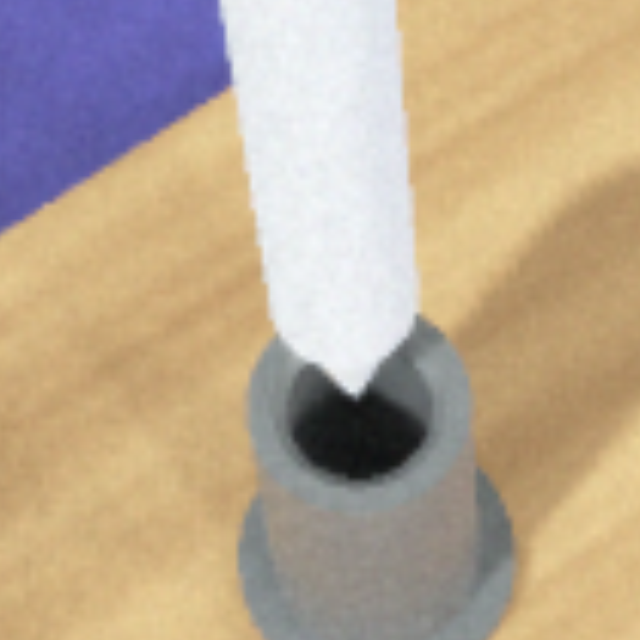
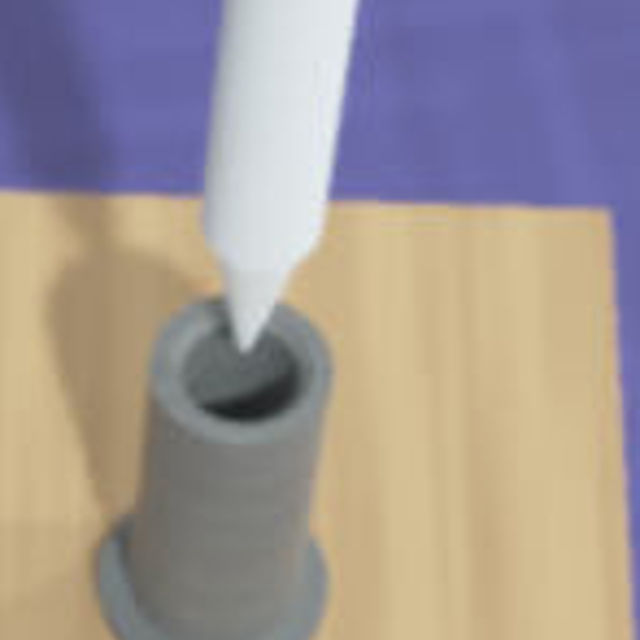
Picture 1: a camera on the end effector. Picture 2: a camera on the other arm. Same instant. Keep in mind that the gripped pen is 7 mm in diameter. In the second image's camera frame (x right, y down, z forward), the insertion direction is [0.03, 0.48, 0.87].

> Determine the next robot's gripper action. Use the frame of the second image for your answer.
It's lined up and straight, so slide it straight in.
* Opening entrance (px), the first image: (358, 405)
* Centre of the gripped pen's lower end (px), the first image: (354, 388)
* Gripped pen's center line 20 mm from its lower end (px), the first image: (336, 234)
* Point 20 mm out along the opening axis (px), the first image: (341, 253)
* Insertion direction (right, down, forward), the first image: [0.00, 0.31, 0.95]
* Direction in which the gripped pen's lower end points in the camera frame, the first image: [0.00, 0.31, 0.95]
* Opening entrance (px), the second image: (241, 367)
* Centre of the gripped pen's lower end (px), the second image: (244, 345)
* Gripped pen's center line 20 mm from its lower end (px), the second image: (271, 135)
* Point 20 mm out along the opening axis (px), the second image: (268, 161)
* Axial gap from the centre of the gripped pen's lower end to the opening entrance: 2.5 mm
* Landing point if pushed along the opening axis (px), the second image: (241, 369)
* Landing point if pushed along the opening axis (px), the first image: (356, 406)
